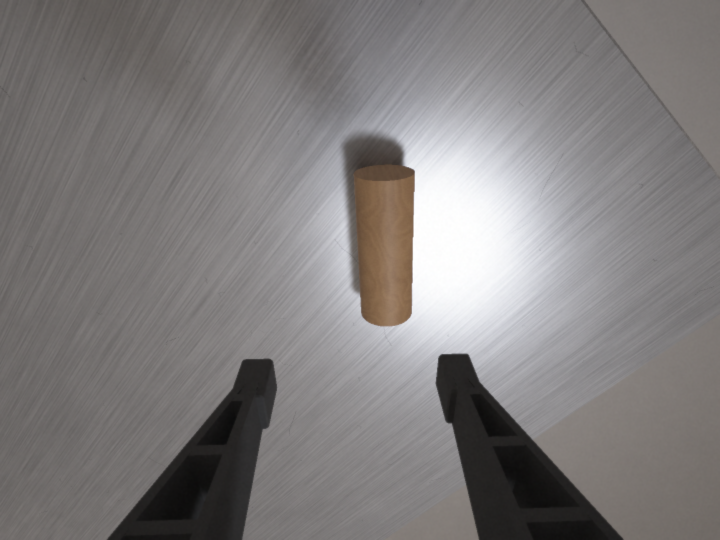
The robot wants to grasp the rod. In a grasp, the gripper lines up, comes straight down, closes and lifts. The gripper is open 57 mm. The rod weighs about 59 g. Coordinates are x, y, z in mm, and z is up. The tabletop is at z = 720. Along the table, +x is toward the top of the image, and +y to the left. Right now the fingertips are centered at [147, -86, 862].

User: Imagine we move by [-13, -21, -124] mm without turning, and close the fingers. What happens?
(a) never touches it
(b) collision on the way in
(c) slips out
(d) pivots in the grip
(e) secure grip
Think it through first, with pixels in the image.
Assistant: Open fingertips: [342, 252] and [430, 250]
Their height above the table: 18 mm
Way in: clear.
The fingers overlap it by 18 mm from their tips.
Width at the pads: 35 mm
Once gripped, the pads press on it about 5° from head-on.
Weight: about 59 g
Center of mass: [385, 248], 2 mm horizontally from the middle of where it's gripped
The pads can hold that.
Answer: e
